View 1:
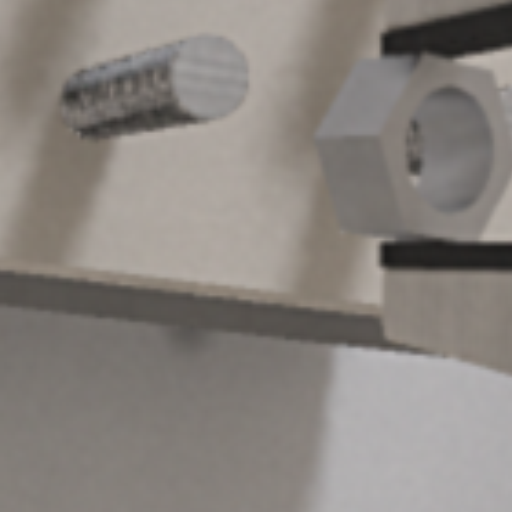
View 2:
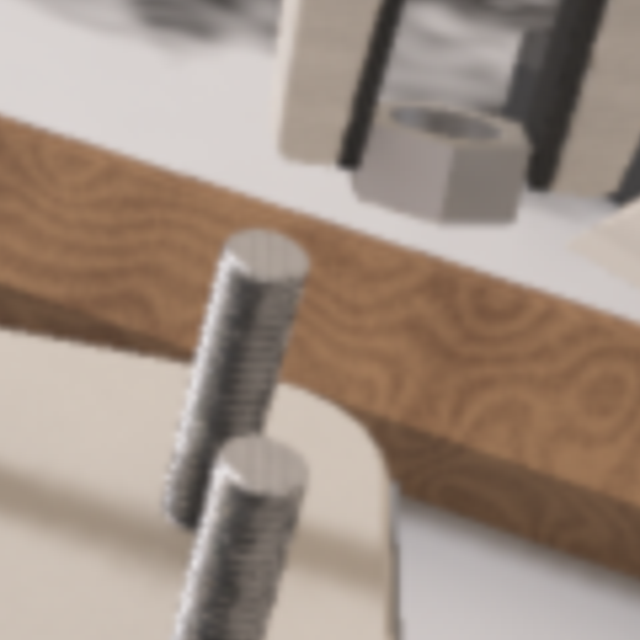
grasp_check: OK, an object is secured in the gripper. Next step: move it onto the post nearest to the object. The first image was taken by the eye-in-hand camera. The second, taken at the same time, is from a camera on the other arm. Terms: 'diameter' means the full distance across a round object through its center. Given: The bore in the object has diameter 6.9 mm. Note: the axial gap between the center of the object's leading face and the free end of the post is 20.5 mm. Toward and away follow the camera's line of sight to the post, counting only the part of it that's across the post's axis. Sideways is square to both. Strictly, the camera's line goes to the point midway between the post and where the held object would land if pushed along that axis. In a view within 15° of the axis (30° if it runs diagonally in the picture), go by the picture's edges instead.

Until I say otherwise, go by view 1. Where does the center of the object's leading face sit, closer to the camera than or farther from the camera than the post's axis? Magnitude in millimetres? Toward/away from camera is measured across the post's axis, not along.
0.5 mm farther
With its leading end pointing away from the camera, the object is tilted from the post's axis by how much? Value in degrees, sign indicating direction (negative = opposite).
-18
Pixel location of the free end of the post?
[210, 77]
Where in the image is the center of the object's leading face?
[380, 152]
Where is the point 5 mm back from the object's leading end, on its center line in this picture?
[449, 150]
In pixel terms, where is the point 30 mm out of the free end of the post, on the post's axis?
[444, 23]
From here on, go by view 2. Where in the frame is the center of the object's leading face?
[429, 201]
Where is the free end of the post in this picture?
[265, 462]
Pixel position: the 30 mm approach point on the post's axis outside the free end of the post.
[368, 76]
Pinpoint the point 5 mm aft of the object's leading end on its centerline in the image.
[444, 124]
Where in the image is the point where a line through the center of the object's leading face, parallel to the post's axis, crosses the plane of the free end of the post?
[356, 458]
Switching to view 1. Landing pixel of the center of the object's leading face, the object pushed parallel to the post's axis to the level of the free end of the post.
[232, 167]
